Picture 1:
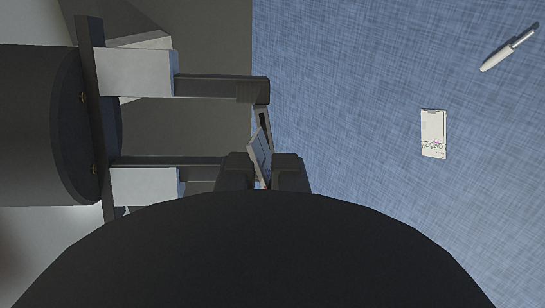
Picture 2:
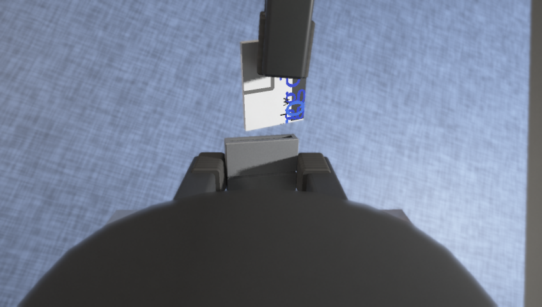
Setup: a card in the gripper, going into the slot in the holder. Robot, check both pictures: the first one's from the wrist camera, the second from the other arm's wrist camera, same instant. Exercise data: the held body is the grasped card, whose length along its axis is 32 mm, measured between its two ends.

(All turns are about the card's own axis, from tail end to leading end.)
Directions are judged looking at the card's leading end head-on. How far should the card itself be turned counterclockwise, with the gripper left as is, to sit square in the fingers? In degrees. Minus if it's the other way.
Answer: 21
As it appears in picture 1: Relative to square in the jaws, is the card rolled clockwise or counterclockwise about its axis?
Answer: Counterclockwise
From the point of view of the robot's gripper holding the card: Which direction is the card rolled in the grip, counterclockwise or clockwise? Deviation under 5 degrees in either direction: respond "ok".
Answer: Counterclockwise
